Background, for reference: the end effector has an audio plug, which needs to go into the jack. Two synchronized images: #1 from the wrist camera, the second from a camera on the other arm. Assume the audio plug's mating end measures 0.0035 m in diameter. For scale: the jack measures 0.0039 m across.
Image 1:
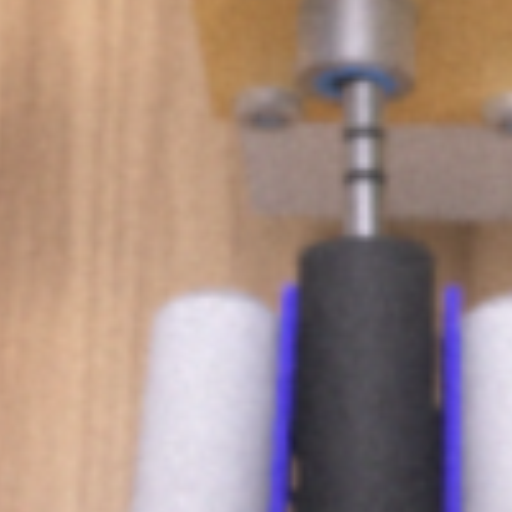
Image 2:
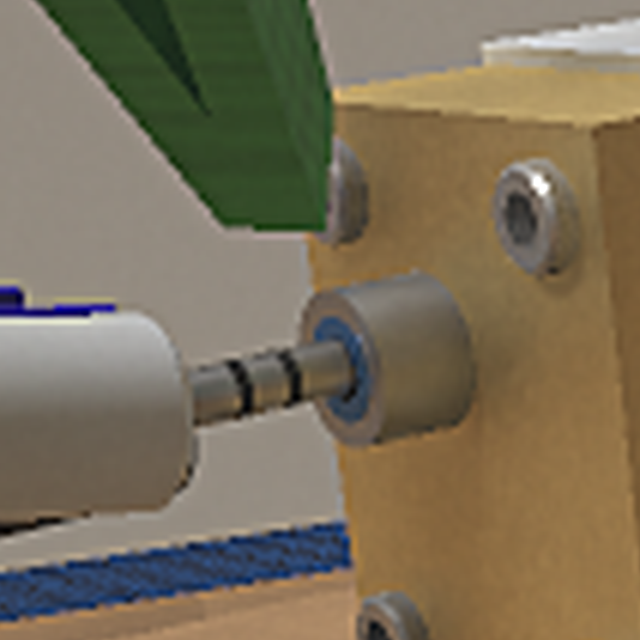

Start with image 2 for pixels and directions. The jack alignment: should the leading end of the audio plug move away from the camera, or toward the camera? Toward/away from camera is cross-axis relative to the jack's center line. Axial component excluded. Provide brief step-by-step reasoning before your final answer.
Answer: Image 2: tip at [343, 365], jack at [341, 369]
Image 1: tip at [363, 84], jack at [354, 84]
Let g be the gap along the axis, d the offset away from image 2's camera, and s the offset downward in image 2
s ≈ -0.2 mm
In image 2 it looks -0.2 mm out along the axis: 0.87 g + 0.49 d = -0.2
In image 1 it looks 0.7 mm across the axis (right is positive): -0.98 d + 0.22 s = 0.7
Solving: g = 0.2 mm, d = -0.8 mm
Answer: Away
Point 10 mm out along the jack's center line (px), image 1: [351, 204]
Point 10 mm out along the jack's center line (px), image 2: [200, 400]
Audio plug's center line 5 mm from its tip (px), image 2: [275, 380]
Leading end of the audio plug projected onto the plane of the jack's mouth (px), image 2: [346, 364]
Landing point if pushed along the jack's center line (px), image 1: [363, 82]
